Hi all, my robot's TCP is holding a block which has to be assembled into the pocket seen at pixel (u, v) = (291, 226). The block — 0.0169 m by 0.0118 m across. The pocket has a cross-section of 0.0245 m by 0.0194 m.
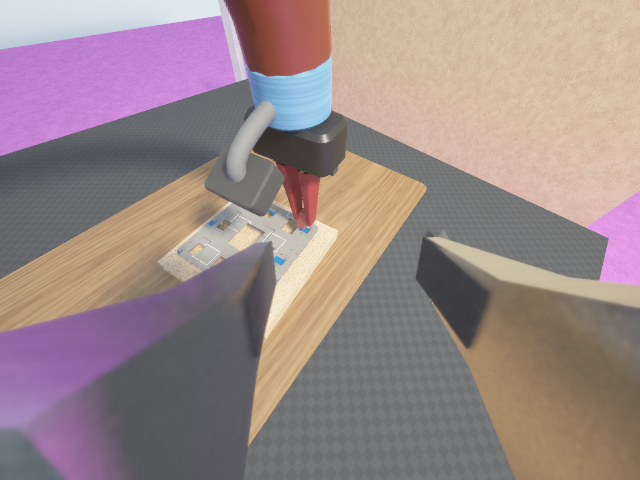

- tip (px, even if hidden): (303, 224)
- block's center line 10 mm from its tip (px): (304, 219)
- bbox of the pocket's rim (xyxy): [280, 217, 301, 234]
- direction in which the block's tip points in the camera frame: [-0.24, 0.65, 0.72]
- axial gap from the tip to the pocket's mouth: 5 mm
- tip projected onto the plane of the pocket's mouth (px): (303, 227)
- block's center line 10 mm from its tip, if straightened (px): (302, 220)

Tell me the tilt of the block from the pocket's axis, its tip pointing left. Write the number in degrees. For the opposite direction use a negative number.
+13

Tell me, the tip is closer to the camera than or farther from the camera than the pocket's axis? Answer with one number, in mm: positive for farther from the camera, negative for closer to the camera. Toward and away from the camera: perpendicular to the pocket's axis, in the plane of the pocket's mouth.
-3

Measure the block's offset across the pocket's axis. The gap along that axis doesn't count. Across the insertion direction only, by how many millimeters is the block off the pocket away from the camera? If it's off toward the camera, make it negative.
-3 mm

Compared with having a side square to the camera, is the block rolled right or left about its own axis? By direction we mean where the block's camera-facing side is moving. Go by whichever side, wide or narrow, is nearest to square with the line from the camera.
left
